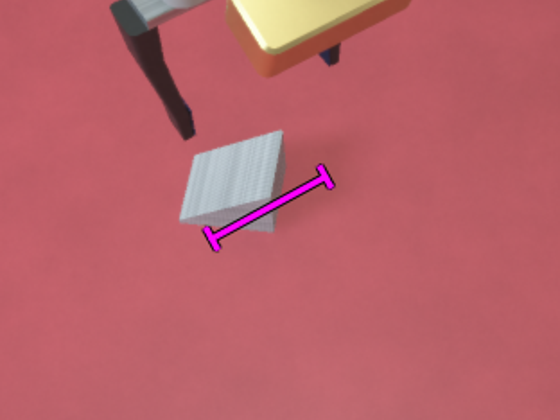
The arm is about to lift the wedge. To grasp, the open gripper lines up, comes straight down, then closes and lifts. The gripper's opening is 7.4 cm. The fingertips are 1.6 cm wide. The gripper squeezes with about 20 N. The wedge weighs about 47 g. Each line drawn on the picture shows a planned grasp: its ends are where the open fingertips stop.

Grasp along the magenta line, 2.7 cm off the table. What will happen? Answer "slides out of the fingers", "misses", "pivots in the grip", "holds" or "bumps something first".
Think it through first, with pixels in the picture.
Open fingertips: [211, 238] and [325, 176]
Way in: clear.
The fingers overlap it by 0.9 cm from their tips.
They meet a corner or a slope.
That's too steep for friction to hold.
Answer: slides out of the fingers
